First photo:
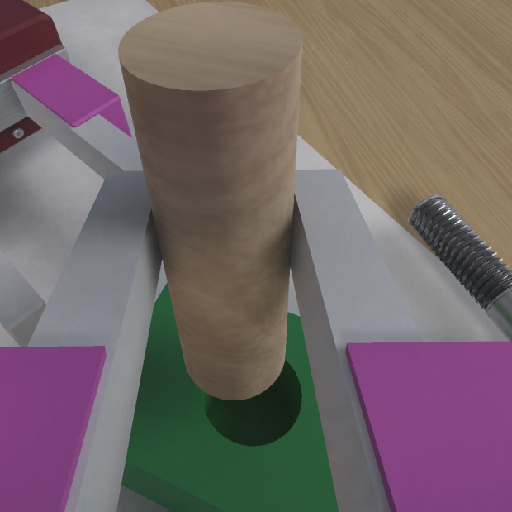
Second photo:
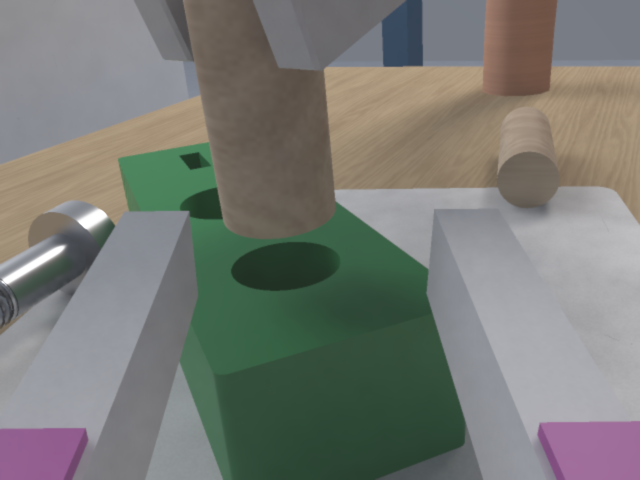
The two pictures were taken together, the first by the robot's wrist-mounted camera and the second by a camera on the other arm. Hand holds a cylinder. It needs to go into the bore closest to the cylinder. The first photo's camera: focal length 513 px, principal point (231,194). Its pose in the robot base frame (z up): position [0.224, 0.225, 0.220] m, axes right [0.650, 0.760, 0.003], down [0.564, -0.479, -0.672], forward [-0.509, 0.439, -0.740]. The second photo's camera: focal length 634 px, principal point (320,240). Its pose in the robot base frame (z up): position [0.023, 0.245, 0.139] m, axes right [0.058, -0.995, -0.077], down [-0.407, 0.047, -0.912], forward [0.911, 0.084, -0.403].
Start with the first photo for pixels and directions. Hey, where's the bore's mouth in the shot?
(251,392)

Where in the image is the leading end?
(234,350)

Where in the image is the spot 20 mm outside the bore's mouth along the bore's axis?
(254,364)

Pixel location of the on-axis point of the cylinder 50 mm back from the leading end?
(225,234)

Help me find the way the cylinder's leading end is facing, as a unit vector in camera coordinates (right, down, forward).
[0.04, 0.72, 0.69]

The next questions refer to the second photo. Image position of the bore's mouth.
(285,264)

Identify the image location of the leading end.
(279,211)

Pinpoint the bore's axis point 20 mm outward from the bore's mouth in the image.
(278,197)

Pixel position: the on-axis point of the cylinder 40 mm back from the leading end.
(258,54)

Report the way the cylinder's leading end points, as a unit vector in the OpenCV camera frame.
[0.09, 0.87, 0.48]

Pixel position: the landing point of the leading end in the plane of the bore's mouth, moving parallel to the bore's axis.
(286,276)

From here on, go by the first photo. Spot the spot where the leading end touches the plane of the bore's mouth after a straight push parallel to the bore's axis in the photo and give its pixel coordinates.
(234,377)

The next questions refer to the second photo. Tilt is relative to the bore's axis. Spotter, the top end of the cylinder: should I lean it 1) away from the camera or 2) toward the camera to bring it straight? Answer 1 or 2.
1

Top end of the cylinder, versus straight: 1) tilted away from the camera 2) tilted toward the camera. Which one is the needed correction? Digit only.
1

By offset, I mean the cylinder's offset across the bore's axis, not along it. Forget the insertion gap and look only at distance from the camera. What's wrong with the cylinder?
Too close to the camera.

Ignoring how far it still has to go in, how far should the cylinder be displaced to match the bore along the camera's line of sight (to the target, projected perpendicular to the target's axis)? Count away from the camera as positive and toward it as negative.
+7.3 mm

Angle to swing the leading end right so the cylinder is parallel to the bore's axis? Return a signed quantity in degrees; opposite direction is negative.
-1

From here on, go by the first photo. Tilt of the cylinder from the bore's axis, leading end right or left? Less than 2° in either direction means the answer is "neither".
right

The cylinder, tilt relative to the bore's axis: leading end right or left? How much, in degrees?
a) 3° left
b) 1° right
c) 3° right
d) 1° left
c

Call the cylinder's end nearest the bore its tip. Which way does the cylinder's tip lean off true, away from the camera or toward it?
Toward

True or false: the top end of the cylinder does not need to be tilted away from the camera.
True
